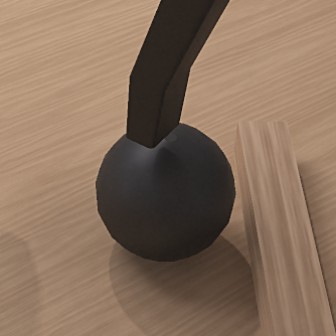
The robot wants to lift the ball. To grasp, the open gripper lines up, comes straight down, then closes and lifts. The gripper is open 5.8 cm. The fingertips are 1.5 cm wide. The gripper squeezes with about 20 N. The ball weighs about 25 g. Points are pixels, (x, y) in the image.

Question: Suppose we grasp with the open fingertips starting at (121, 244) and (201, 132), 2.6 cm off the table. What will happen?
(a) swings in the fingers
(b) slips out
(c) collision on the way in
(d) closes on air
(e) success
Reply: e
